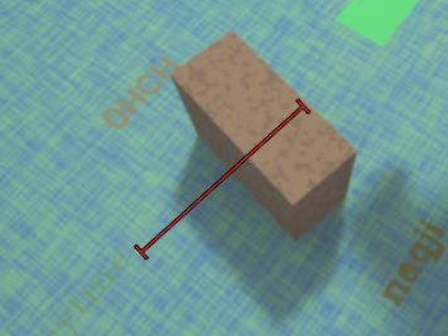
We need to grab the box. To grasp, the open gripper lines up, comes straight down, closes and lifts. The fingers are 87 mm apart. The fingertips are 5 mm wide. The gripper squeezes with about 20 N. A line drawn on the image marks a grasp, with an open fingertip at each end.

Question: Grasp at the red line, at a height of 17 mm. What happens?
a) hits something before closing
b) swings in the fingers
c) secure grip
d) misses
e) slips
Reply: c
